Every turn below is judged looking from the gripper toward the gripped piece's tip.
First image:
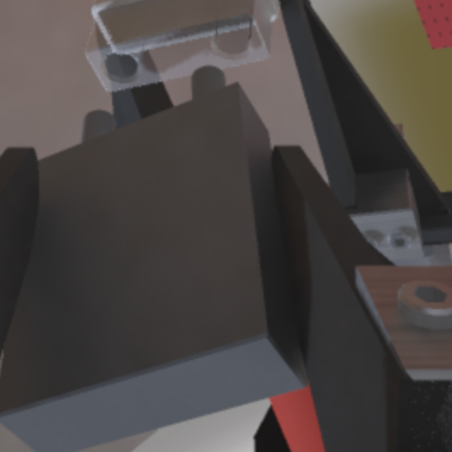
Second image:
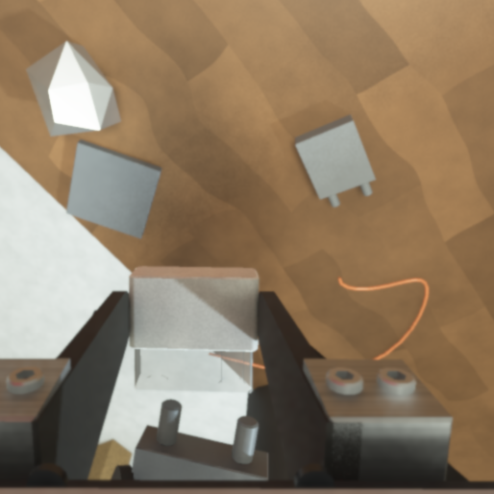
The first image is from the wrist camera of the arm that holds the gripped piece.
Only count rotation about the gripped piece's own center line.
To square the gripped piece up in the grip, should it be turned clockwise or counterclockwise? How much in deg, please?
clockwise, 27°
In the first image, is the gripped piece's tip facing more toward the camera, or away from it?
away
